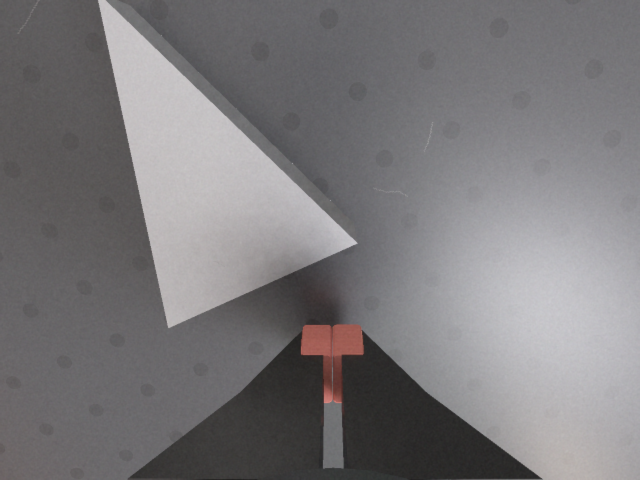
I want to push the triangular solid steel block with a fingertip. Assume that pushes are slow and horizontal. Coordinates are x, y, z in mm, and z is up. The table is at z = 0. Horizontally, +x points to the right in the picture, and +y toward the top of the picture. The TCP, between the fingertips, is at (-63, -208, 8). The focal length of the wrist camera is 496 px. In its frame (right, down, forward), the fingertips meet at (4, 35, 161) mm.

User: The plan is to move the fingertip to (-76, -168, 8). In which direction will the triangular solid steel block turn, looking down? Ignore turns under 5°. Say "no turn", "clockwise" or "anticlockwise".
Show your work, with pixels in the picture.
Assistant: The push goes from (332, 347) to (288, 227).
In the picture, it goes mostly up.
The center of mass is at (219, 191).
The push's line passes right of the center of mass.
Pushing up, right of the center of mass, turns it counterclockwise.
Answer: anticlockwise

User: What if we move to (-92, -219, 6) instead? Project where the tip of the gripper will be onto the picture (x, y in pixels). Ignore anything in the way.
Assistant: (243, 372)
